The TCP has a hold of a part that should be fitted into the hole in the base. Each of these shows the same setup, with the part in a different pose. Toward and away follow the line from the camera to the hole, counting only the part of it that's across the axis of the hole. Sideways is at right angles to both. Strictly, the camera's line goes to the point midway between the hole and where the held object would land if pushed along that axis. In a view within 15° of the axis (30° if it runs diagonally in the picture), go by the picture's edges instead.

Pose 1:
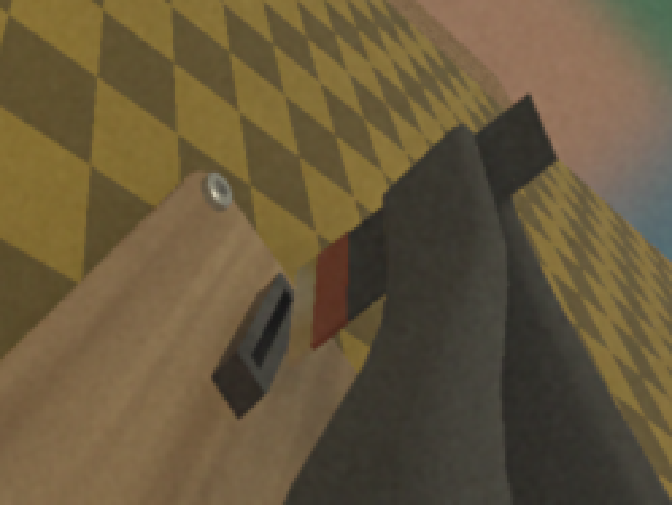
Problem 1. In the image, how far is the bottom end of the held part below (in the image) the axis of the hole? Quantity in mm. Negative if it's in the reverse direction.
0.8

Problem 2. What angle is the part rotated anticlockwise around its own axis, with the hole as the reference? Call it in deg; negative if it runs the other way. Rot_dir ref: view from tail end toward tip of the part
16

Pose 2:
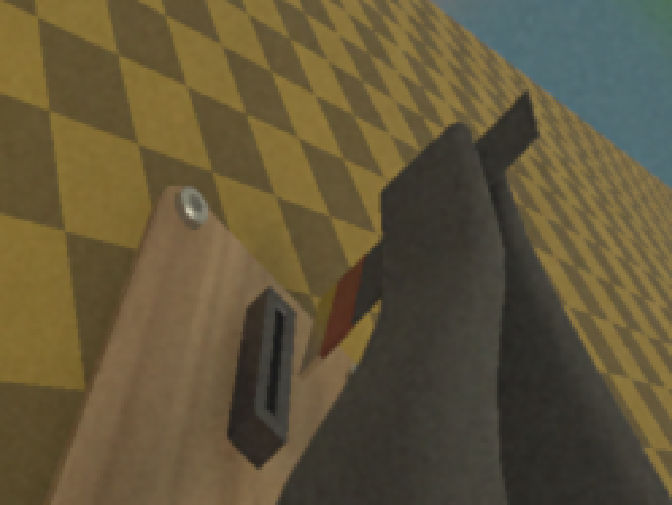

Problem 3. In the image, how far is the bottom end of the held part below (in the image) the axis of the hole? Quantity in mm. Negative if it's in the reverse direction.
1.3

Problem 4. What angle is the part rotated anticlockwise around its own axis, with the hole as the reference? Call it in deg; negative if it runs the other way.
-12

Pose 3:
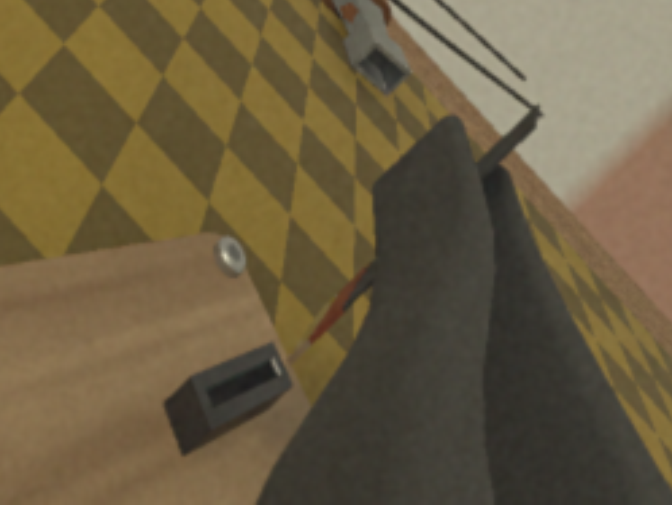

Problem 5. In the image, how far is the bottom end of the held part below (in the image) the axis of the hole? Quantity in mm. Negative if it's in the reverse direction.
1.2

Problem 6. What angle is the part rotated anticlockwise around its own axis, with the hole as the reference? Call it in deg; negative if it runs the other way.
14

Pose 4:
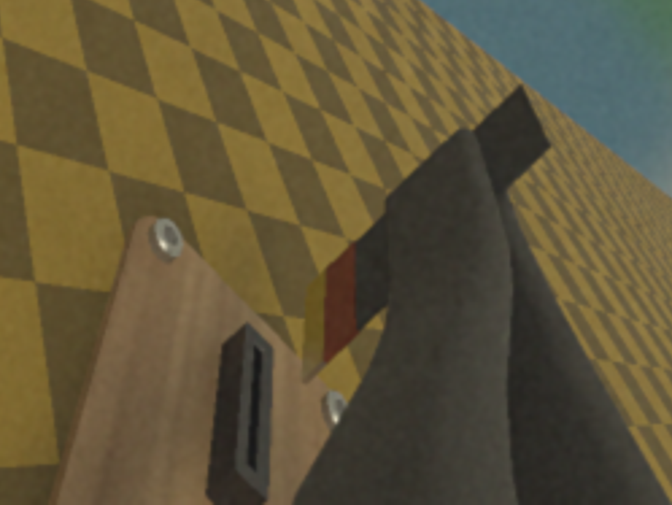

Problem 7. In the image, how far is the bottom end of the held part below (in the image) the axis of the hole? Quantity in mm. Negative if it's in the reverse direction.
-2.4

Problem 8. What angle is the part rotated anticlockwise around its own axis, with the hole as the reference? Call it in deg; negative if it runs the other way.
-4

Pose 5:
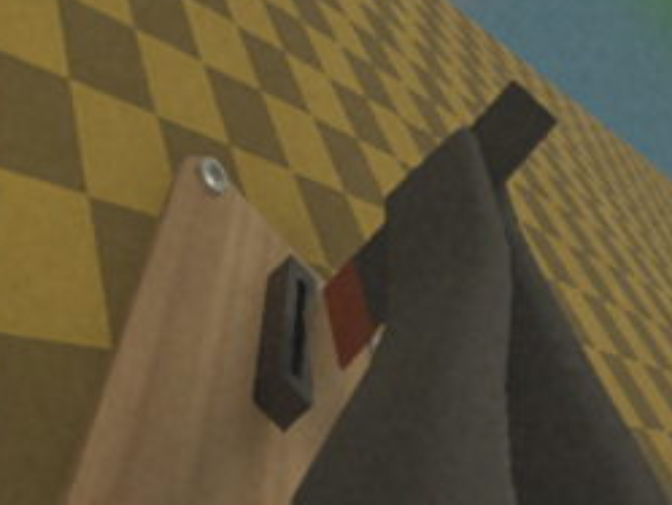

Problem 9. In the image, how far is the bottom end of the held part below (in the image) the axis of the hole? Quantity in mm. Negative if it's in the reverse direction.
3.5

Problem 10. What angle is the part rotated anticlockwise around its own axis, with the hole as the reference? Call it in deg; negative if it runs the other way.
0

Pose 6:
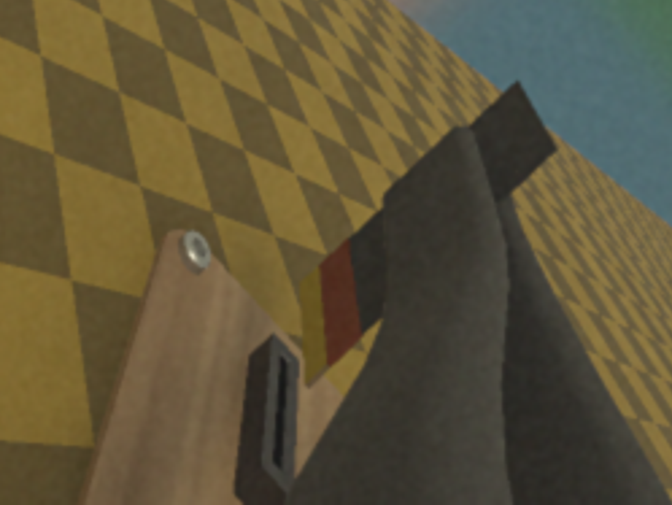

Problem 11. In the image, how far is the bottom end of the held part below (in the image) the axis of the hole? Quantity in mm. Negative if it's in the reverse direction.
-5.2

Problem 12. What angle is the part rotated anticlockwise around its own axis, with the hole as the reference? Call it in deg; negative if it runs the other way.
6

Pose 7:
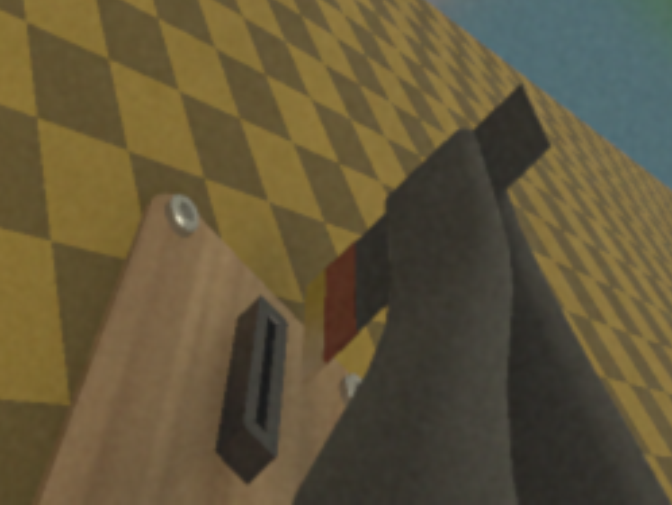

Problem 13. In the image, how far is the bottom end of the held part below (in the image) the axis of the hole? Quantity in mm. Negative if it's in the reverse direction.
0.0

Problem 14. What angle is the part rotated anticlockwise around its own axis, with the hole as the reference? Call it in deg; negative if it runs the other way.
0

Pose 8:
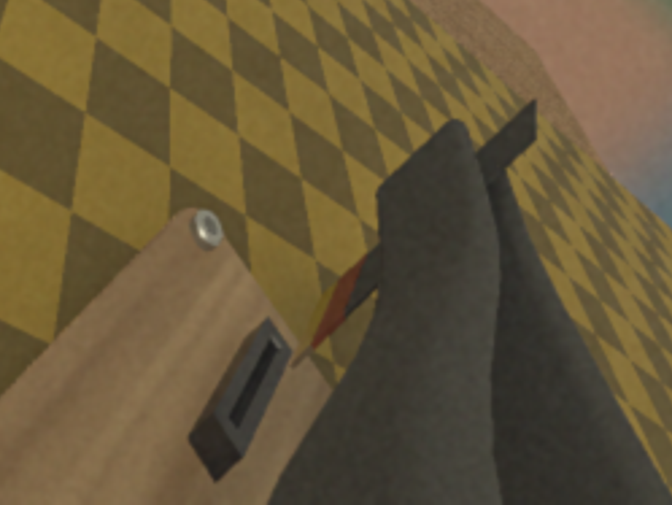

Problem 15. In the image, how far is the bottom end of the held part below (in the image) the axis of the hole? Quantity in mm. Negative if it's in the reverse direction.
-0.2

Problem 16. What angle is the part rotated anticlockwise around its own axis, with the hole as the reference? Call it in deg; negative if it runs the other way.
0
